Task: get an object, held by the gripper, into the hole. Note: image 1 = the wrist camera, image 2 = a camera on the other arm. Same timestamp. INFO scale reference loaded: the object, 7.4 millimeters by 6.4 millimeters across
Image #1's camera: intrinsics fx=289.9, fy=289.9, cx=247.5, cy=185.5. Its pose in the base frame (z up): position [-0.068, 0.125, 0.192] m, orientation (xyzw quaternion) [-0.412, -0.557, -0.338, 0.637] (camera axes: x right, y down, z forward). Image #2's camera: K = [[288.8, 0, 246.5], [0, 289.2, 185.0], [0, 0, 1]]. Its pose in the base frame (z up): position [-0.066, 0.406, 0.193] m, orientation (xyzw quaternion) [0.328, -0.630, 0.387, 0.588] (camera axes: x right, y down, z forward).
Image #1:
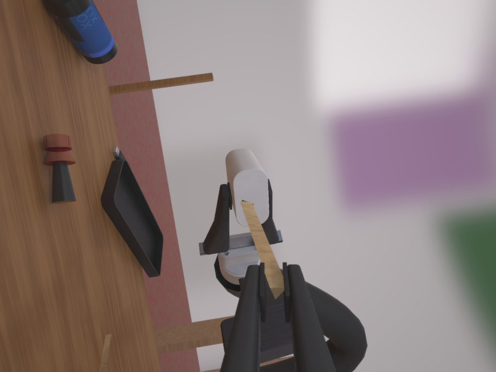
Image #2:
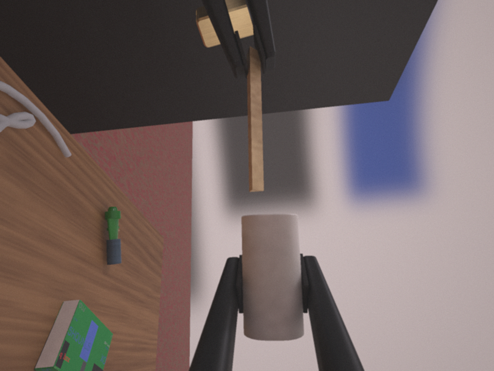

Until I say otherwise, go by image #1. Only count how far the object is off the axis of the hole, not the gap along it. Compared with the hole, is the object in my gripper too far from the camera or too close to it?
It's too close to the camera.

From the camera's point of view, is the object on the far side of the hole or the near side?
The near side

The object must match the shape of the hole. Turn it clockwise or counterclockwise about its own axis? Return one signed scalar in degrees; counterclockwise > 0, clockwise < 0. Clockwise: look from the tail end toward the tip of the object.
-16

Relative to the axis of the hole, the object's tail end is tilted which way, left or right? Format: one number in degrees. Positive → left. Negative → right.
0
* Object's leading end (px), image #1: (245, 204)
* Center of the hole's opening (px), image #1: (246, 205)
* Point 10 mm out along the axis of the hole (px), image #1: (248, 213)
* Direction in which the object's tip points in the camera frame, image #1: [-0.18, -0.40, 0.90]
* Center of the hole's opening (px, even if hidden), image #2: (260, 216)
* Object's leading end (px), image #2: (255, 190)
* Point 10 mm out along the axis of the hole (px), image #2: (259, 194)
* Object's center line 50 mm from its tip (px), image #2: (253, 91)
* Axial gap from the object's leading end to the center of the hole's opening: 12.7 mm
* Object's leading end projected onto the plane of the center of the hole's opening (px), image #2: (255, 218)
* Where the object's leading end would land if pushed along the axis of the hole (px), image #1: (241, 195)

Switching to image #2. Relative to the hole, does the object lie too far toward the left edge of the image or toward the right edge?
It lies too far toward the left edge.

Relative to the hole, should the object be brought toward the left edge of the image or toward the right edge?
It should be brought toward the right edge.
